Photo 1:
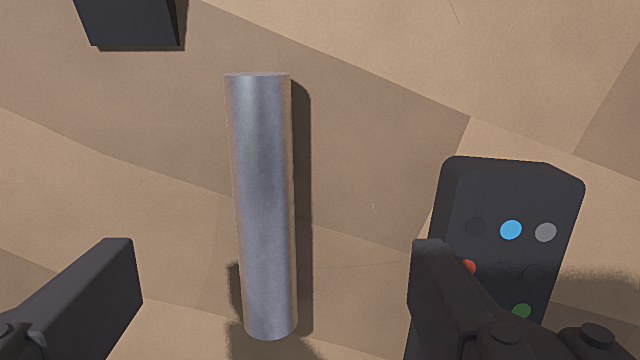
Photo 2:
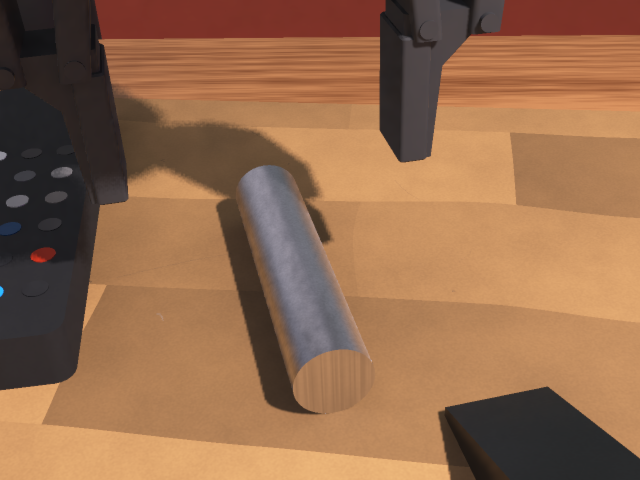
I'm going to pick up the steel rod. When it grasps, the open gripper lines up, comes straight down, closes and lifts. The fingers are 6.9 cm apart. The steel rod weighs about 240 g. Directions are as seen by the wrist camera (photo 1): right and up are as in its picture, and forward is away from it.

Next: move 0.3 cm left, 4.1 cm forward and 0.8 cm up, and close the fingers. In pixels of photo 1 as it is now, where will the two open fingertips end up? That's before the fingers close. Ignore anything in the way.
[185, 223] and [375, 223]

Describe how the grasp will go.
It's held firmly, and lifts cleanly.
